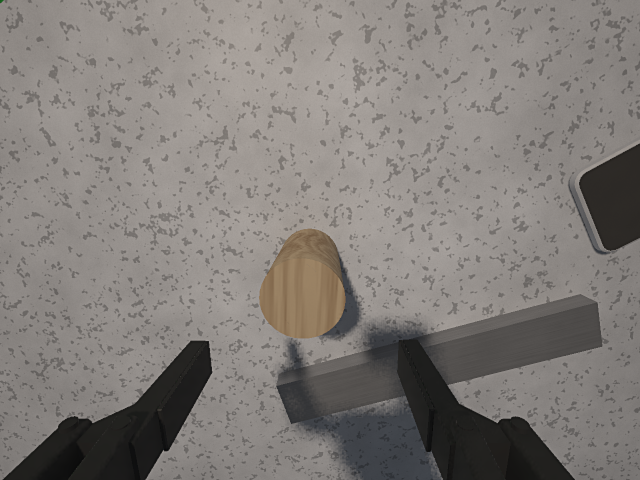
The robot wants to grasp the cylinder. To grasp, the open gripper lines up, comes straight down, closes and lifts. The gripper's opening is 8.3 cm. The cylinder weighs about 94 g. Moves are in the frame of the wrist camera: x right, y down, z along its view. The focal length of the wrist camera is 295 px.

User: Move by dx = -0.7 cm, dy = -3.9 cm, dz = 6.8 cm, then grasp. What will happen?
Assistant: It's held firmly, and lifts cleanly.

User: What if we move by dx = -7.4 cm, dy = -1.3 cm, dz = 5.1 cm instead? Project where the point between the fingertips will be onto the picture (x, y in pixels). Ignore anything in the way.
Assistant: (188, 303)

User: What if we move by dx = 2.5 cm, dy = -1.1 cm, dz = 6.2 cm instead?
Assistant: (348, 302)

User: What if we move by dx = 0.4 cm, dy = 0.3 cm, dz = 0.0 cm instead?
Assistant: (311, 362)

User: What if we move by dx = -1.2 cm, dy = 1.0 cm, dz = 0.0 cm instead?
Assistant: (275, 378)

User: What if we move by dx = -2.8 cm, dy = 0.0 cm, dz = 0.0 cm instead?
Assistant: (239, 356)

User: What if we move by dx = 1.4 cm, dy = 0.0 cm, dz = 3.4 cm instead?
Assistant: (332, 332)

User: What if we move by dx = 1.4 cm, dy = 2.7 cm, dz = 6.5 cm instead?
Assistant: (329, 358)

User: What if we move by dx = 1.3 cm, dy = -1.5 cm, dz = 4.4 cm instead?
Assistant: (329, 302)
